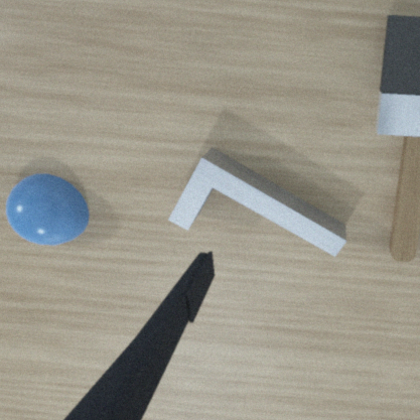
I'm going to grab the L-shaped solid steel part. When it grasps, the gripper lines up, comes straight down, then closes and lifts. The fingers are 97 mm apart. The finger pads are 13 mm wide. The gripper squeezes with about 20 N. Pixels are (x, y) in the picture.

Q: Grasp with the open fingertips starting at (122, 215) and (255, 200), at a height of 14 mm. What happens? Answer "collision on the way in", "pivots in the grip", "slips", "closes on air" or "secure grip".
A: collision on the way in
